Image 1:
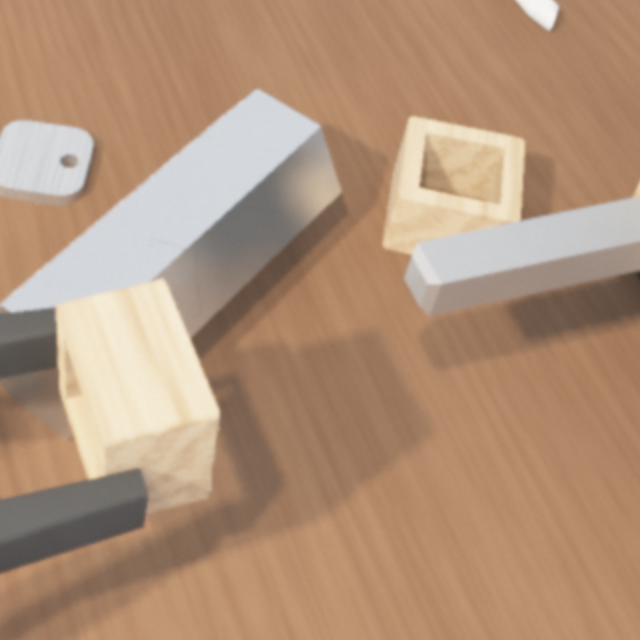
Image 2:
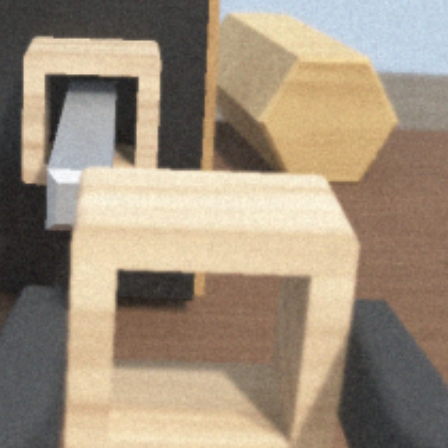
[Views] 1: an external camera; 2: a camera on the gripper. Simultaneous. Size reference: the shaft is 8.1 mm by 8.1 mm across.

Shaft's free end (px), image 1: (415, 281)
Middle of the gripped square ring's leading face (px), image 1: (187, 388)
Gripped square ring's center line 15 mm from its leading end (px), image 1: (80, 415)
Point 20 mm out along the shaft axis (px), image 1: (292, 307)
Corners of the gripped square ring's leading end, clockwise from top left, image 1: (164, 275), (221, 413), (209, 500), (158, 368)
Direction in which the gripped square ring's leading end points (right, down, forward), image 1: [0.96, -0.21, 0.17]
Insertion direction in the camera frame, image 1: [0.97, -0.18, 0.19]
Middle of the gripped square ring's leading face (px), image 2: (197, 286)
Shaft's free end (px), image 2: (77, 203)
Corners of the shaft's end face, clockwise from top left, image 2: (56, 181), (100, 183), (99, 225), (55, 223)
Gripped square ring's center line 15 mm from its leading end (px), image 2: (207, 360)
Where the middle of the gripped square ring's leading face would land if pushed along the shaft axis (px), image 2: (180, 167)
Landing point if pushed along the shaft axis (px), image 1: (462, 327)

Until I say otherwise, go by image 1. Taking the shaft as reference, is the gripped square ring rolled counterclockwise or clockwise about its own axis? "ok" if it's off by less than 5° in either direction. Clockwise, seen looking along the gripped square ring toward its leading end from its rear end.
ok

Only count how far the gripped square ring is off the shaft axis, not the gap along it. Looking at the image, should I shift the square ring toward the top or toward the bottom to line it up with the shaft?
Shift it toward the top of the image.

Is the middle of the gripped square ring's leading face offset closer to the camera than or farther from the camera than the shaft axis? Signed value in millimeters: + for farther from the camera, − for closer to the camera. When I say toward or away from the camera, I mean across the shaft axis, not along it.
-11

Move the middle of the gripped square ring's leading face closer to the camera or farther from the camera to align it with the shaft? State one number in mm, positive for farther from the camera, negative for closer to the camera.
+11

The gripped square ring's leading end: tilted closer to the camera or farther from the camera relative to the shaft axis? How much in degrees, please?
Closer, 1°
